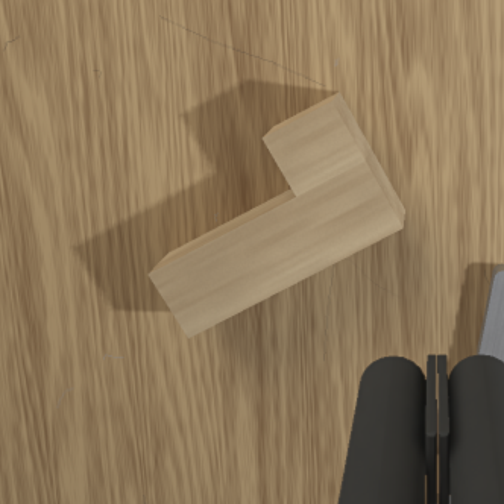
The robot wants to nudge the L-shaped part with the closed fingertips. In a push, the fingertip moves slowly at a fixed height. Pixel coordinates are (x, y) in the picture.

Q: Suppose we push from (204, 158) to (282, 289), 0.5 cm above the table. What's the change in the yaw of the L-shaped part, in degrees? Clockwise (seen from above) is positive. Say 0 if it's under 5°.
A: -48
